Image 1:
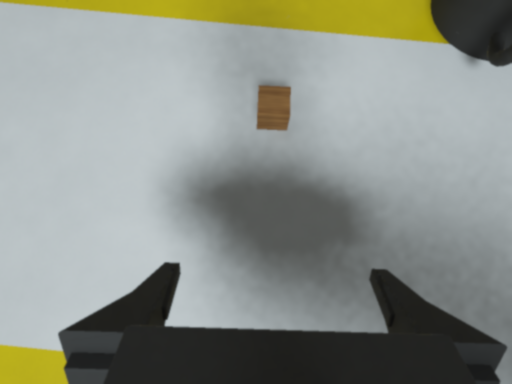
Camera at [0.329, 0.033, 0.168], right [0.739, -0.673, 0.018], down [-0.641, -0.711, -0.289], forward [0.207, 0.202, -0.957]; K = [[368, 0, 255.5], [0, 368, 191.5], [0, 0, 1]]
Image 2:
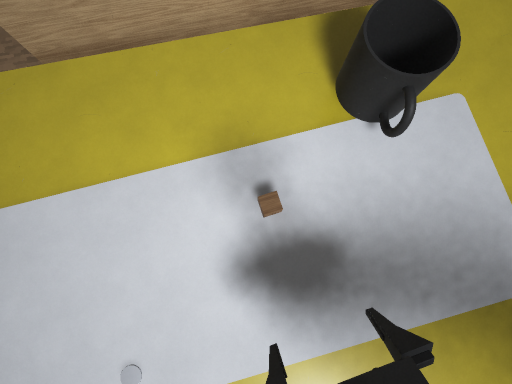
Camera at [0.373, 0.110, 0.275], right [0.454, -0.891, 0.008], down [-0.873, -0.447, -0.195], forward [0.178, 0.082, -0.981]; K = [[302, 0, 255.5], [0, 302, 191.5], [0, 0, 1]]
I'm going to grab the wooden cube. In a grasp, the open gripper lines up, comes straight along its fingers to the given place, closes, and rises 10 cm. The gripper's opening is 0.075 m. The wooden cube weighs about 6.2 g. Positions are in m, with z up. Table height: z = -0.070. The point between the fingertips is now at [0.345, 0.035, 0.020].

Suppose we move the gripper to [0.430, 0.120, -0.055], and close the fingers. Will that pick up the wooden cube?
Yes
